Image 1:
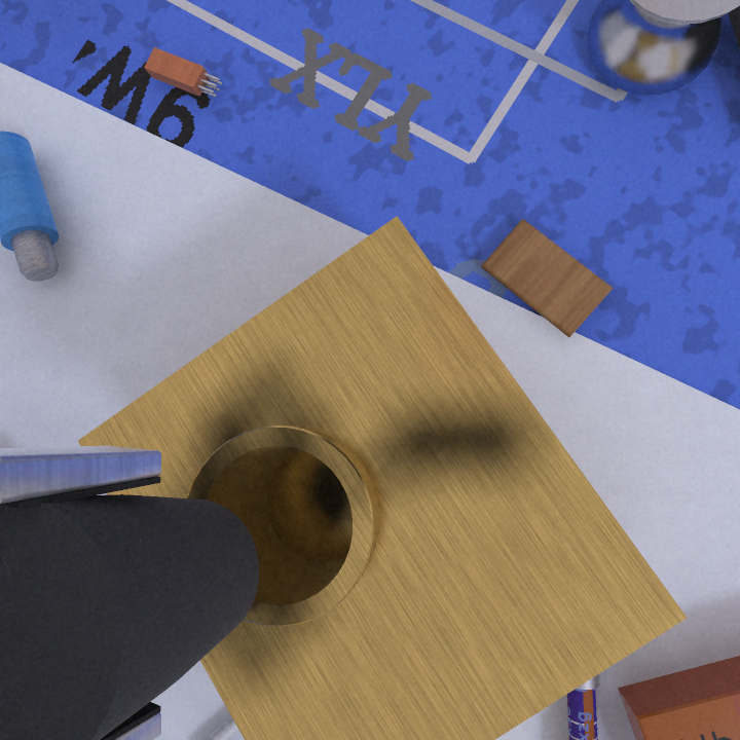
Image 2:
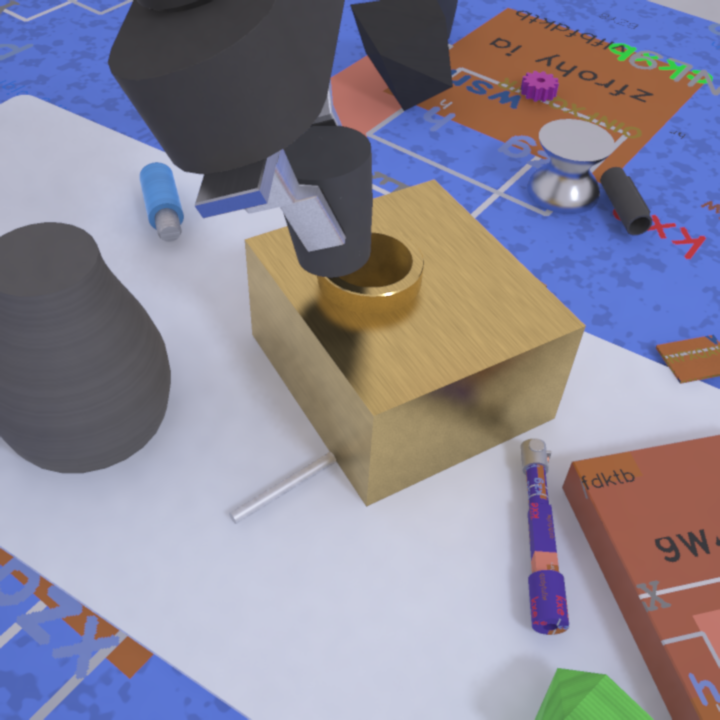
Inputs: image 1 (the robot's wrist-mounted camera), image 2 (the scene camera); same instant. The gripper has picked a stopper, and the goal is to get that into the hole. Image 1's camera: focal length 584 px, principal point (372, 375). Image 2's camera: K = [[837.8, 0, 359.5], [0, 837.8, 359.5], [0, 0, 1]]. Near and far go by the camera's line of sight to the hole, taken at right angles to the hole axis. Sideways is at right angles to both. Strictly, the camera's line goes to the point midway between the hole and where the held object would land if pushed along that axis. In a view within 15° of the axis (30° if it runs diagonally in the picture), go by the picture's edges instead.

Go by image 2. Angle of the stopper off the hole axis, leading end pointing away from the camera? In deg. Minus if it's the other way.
-2
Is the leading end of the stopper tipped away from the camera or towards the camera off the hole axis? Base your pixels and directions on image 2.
Towards
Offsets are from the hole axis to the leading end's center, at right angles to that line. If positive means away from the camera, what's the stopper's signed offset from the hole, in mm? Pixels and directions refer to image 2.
-7.6 mm
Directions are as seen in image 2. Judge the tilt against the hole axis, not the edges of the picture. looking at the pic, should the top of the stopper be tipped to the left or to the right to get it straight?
right
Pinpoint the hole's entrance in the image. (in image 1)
(275, 524)
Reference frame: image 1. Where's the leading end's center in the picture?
(195, 569)
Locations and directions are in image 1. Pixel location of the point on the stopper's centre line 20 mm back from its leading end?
(133, 591)
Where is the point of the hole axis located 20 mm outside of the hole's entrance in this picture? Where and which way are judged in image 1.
(243, 540)
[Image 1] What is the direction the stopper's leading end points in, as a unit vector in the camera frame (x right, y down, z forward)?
[0.25, 0.13, 0.96]
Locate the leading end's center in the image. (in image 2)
(333, 253)
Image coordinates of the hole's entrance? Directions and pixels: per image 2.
(370, 259)
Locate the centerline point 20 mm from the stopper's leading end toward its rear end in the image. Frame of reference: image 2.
(328, 211)
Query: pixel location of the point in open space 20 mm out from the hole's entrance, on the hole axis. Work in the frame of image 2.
(373, 219)
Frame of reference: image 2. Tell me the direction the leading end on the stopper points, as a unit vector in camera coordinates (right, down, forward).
[0.08, 0.70, 0.71]
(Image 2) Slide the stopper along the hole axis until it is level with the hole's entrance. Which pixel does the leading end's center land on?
(333, 269)
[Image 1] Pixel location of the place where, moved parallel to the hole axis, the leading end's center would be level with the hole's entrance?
(212, 561)
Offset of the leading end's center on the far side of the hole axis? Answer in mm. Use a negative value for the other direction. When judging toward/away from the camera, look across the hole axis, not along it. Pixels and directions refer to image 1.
16.6
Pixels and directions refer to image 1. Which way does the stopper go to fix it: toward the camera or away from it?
Toward the camera, 16.6 mm.
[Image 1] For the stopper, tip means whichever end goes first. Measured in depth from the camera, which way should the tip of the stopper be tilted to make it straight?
Away from the camera
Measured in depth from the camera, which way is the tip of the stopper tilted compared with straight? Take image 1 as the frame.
Toward the camera
